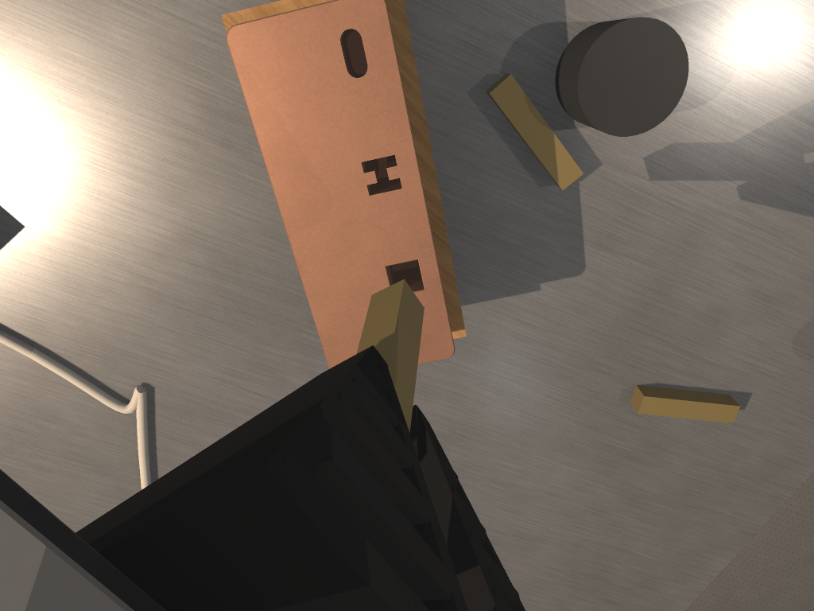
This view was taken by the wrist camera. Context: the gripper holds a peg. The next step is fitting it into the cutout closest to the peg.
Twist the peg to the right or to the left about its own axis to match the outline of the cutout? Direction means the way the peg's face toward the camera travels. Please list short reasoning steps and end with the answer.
Across its tip, its midline runs from (382, 308) to (414, 293)
Matched to the cutout, that would run from (379, 303) to (416, 298)
So it's rolled about 19° to the left
Answer: Right
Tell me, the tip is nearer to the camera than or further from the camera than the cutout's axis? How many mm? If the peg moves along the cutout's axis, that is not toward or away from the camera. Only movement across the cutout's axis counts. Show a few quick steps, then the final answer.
Tip at (398, 301), cutout at (405, 278)
Gap along the axis ≈ 35.1 mm
Pushed straight in, it lands at (397, 251)
Its miss has a component of 27.2 px nearer to the camera
Scale that way ≈ 3.27 px/mm
Offset = 27.2 / 3.27 = 8.3 mm
Answer: 8.3 mm nearer
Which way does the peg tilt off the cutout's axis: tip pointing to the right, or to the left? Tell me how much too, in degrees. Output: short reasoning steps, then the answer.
Tip at (398, 301)
20 mm back along its center line: (387, 356)
If it were straight, that would be at (398, 342)
The difference has a component of 11.3 px to the left
At about 5.04 px/mm, that's 11.3 / 5.04 = 2.2 mm
Its tail end leans asin(2.2 / 20) = 6° that way, so its tip points to the right
Answer: 6 degrees right
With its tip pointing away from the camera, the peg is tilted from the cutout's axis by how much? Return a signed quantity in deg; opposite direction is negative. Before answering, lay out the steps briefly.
Tip at (398, 301)
20 mm back along its center line: (387, 356)
If it were straight, that would be at (398, 342)
The difference has a component of 14.8 px further from the camera
At about 4.43 px/mm, that's 14.8 / 4.43 = 3.3 mm
Its tail end leans asin(3.3 / 20) = 9° that way, so its tip points nearer to the camera
Answer: -9
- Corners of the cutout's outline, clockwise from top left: (385, 266), (418, 259), (424, 289), (392, 296)
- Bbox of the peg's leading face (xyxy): [371, 279, 424, 322]
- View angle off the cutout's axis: 22 degrees
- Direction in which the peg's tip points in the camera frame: [0.10, -0.58, 0.81]
